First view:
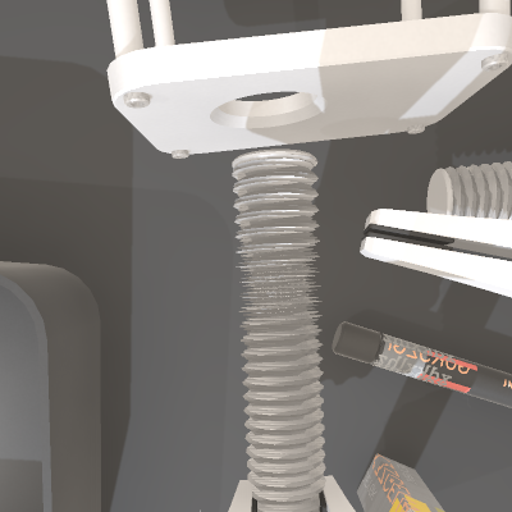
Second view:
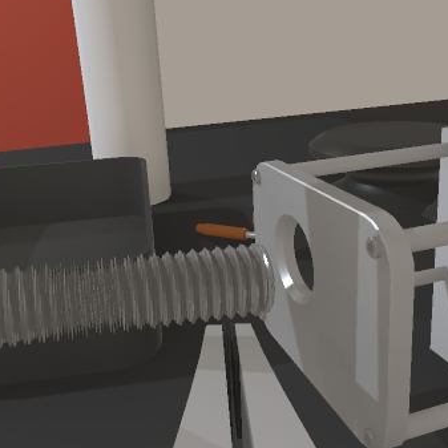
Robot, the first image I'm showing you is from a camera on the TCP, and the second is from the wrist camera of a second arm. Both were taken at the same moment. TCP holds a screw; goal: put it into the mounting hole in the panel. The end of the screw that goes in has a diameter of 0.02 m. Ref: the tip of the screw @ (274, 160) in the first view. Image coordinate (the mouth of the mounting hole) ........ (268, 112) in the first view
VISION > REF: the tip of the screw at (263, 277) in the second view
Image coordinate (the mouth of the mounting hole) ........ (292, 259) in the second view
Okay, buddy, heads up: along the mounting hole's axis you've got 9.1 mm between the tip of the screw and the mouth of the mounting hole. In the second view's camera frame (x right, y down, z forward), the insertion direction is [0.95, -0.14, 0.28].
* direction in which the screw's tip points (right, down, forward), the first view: [-0.04, -0.99, -0.16]
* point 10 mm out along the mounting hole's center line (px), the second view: (259, 265)
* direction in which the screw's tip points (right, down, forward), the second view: [0.97, -0.07, 0.24]
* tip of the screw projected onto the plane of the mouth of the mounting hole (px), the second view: (293, 272)
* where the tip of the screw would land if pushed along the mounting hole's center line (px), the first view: (270, 116)

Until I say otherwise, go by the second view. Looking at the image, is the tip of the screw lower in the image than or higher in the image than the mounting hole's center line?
lower

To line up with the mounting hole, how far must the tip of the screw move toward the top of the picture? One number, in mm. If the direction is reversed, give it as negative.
4

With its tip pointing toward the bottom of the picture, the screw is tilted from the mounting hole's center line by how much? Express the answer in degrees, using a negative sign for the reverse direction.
4

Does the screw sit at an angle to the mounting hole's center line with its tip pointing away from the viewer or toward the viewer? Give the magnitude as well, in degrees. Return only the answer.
toward, 2°

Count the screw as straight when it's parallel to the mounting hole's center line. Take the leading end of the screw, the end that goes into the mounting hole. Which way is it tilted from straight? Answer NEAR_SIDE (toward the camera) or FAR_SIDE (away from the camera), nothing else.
NEAR_SIDE

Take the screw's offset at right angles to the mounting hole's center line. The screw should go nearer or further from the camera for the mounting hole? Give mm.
Nearer, 1 mm.
